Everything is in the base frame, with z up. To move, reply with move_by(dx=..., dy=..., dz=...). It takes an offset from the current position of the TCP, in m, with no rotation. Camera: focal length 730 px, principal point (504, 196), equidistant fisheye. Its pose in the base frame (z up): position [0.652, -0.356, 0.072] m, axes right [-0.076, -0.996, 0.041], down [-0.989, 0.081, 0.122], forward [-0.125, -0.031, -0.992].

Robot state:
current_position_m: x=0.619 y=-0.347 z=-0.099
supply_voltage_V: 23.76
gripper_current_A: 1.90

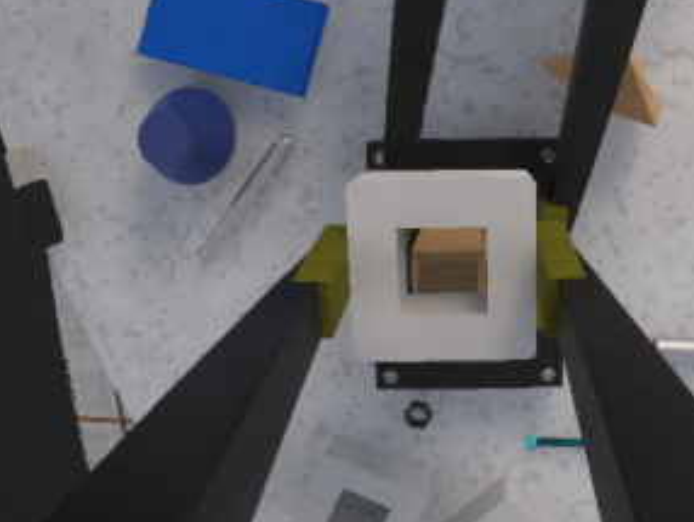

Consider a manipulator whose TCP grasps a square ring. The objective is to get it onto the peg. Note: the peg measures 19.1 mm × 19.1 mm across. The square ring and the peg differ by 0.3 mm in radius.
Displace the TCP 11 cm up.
move_by(dx=0.000, dy=0.000, dz=0.110)

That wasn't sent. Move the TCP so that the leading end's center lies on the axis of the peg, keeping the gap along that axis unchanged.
move_by(dx=-0.010, dy=0.000, dz=0.000)
